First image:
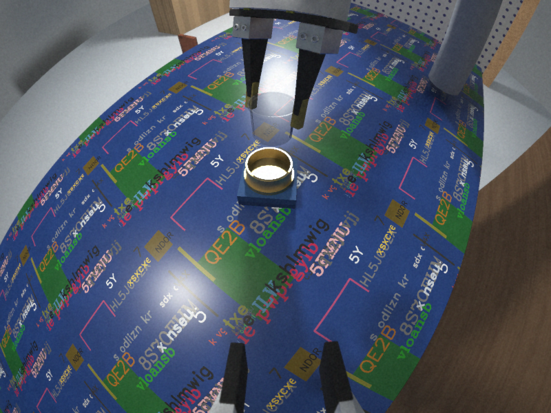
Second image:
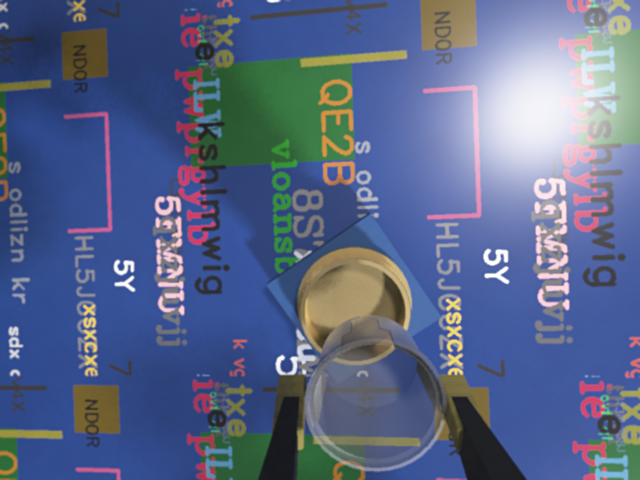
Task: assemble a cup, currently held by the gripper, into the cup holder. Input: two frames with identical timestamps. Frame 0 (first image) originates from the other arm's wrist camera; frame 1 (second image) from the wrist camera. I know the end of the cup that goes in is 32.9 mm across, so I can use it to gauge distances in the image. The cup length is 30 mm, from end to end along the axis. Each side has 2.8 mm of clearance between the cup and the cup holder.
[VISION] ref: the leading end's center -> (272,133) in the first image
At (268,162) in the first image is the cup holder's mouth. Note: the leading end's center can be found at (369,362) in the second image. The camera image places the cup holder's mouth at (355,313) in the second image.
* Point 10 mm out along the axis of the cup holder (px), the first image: (268,154)
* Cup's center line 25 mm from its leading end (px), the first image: (273,108)
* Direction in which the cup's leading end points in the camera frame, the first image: [-0.03, 0.56, 0.83]
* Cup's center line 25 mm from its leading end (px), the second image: (374,398)
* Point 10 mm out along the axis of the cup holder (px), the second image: (355,320)
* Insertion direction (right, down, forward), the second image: [0.04, -0.14, 0.99]
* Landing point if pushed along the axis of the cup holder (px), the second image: (365,337)
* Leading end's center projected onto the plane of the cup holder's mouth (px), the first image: (272,155)
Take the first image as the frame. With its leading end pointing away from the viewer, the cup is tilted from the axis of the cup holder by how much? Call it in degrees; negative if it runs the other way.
0
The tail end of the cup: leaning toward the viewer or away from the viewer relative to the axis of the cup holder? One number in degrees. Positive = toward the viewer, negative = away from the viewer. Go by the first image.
0
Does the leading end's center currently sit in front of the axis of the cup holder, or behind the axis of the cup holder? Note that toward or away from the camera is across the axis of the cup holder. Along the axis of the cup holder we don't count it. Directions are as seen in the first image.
Behind
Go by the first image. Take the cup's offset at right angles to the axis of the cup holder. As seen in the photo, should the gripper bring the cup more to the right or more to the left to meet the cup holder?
It should bring it more to the left.
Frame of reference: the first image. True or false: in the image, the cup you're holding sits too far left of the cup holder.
False
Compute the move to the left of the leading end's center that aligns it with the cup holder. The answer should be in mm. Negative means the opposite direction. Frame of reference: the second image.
2.9
